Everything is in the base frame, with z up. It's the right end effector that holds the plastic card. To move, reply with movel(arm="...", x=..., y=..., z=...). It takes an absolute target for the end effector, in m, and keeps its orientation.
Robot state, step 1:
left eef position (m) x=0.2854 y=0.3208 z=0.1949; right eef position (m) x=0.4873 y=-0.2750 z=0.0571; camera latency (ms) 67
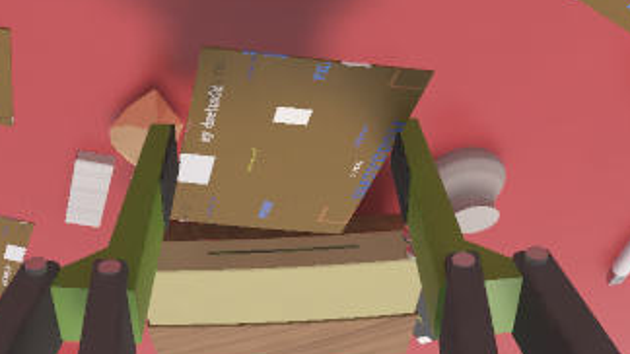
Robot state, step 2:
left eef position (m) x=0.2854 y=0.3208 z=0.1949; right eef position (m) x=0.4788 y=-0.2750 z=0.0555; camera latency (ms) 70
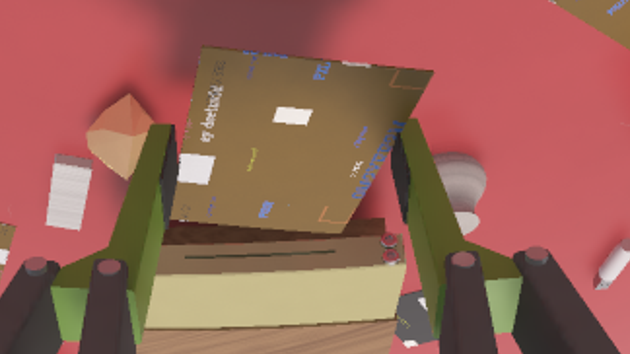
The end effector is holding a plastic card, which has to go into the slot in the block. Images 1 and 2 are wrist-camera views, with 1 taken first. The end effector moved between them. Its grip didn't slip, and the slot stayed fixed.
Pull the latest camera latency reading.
70 ms
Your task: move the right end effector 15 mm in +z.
movel(arm="right", x=0.4788, y=-0.2750, z=0.0705)
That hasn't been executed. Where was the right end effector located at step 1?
x=0.4873 y=-0.2750 z=0.0571
